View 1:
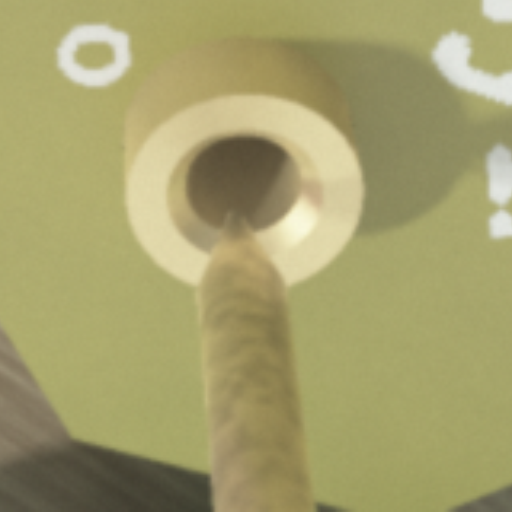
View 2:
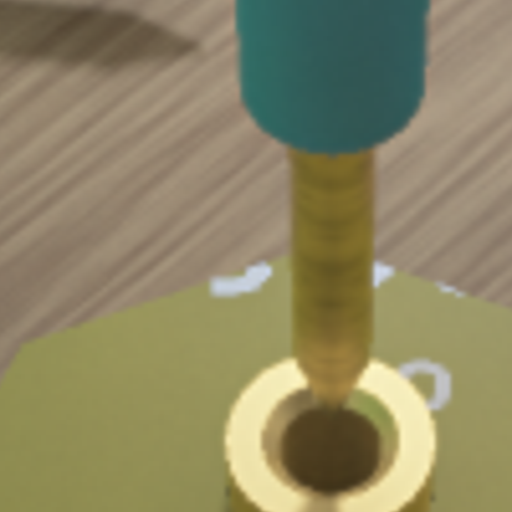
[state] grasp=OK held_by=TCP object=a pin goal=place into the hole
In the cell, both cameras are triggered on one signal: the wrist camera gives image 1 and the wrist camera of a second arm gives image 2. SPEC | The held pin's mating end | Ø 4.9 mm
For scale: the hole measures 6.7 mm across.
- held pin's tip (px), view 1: (234, 215)
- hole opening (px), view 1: (244, 195)
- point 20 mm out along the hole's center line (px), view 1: (270, 423)
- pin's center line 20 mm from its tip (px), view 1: (258, 448)
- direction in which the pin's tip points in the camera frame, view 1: [0.00, -0.37, 0.93]
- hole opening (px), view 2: (330, 439)
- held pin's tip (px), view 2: (332, 414)
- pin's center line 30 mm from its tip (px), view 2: (332, 124)
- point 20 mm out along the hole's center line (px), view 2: (330, 261)
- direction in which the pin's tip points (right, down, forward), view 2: [-0.04, 0.54, 0.84]
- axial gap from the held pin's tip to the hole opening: 2 mm
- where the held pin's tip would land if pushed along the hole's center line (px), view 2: (332, 430)
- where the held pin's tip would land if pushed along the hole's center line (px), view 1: (232, 195)
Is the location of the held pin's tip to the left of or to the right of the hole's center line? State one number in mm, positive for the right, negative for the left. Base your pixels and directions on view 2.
0
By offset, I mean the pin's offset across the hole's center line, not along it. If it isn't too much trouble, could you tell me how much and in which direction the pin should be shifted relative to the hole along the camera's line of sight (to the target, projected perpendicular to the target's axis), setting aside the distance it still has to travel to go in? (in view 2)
1 mm toward the camera
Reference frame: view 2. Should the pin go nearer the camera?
Yes
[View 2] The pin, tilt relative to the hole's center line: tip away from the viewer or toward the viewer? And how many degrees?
0.0 degrees
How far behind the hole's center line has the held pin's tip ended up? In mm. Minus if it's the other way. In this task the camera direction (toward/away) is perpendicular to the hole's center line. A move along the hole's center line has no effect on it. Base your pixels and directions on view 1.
0
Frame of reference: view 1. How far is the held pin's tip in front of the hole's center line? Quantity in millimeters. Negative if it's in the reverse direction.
0
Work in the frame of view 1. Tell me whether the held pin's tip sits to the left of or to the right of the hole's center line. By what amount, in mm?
left, 1 mm
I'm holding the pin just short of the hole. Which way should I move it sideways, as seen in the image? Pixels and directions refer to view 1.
Right.
